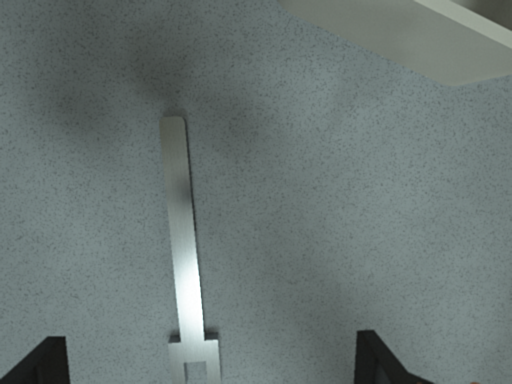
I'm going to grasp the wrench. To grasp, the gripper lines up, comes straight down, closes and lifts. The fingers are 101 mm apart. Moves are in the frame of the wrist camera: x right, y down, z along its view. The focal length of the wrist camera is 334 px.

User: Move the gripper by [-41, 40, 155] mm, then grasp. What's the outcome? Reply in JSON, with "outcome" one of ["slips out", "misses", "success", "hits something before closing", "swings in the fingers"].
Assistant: {"outcome": "success"}

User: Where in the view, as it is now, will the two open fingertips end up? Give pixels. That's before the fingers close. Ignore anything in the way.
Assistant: [125, 315] and [249, 313]

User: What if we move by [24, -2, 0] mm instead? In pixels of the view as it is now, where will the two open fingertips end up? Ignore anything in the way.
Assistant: [137, 359] and [420, 353]

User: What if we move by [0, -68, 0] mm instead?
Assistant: [69, 170] and [354, 170]

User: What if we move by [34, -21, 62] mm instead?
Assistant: [198, 265] and [384, 263]

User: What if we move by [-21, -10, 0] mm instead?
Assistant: [7, 335] and [295, 330]

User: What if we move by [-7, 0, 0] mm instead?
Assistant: [50, 365] and [336, 358]

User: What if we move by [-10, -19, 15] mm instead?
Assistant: [66, 297] and [320, 293]
